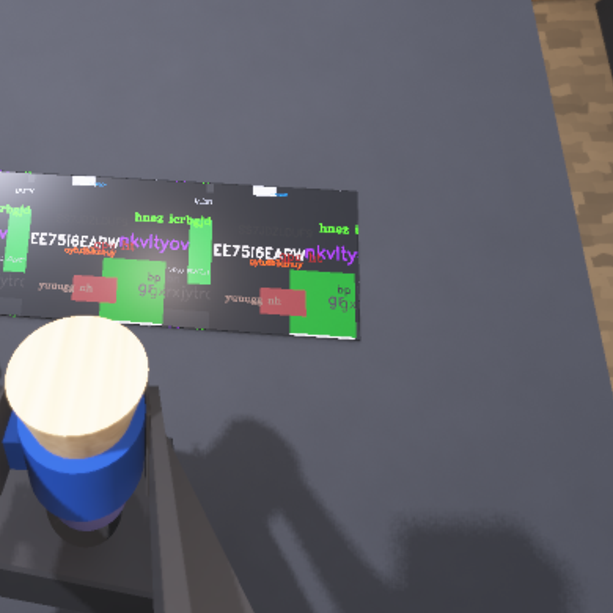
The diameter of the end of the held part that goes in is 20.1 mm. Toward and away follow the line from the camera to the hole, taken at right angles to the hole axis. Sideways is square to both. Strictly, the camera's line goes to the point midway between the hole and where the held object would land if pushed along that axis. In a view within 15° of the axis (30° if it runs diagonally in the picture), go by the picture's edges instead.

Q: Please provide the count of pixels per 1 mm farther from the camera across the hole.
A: 4.0
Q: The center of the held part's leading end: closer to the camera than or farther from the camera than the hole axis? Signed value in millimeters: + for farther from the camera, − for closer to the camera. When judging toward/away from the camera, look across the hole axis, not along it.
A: -0.3
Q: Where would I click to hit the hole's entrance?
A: (85, 499)
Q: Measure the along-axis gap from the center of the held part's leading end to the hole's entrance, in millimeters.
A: 7.0 mm
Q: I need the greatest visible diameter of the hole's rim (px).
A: 89 px
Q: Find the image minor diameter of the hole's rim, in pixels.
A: 77 px
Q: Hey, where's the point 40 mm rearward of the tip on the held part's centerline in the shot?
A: (80, 387)
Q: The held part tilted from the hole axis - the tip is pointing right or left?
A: Right
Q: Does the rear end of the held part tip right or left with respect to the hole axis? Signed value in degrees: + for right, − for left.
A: -15.4
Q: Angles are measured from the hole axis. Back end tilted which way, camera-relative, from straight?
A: Toward the camera.
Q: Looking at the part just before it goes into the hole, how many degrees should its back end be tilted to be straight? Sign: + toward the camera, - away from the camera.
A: -8.1°
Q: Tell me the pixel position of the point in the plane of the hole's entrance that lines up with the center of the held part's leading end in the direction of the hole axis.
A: (83, 500)
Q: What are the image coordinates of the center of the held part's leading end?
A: (90, 486)
